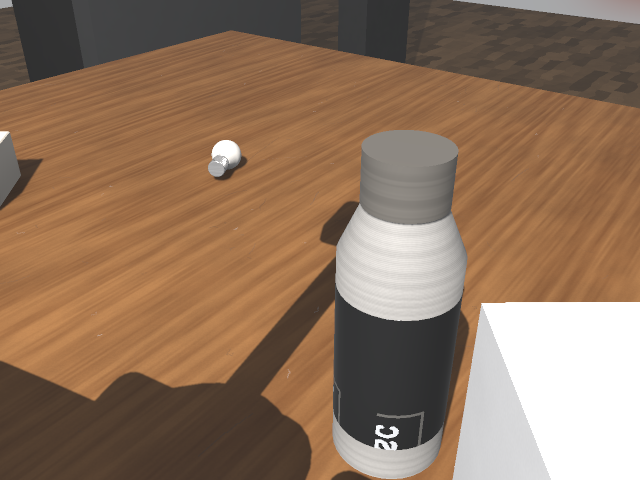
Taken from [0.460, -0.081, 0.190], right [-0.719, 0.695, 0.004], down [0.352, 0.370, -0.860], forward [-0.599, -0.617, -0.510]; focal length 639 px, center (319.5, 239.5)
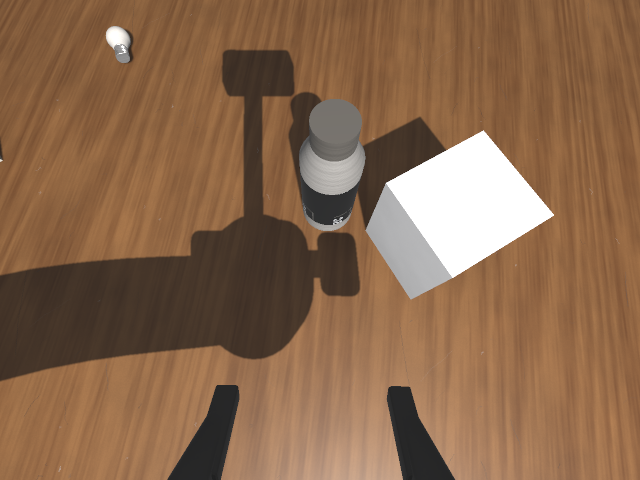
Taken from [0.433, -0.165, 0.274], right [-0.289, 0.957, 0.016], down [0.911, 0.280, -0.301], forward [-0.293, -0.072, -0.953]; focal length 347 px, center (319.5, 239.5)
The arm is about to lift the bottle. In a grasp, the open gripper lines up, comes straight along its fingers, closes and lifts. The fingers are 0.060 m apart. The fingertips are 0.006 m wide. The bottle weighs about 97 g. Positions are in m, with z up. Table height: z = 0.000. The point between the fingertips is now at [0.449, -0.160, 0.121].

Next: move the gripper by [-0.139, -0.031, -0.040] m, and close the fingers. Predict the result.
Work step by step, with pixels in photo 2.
Open fingertips: [284, 143] and [378, 145]
Their height above the table: 0.081 m
Way in: clear.
The fingers overlap it by 0.036 m from their tips.
Width at the pads: 0.040 m
Once gripped, the pads press on it about 15° from head-on.
Weight: about 97 g
Center of mass: [330, 179]
The pads can hold that.
Answer: It's held firmly, and lifts cleanly.

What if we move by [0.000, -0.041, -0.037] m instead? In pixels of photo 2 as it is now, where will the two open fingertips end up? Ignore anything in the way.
[178, 358] and [295, 359]

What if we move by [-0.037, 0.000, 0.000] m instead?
[269, 304] and [406, 305]

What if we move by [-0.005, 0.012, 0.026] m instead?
[261, 395] and [440, 396]

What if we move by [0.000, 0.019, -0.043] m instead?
[291, 392] and [406, 393]

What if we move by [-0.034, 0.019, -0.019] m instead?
[309, 326] and [433, 327]

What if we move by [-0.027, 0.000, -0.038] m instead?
[271, 331] and [384, 332]

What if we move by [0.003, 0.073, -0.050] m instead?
[387, 430] and [501, 431]

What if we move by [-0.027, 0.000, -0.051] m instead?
[274, 331] and [380, 333]
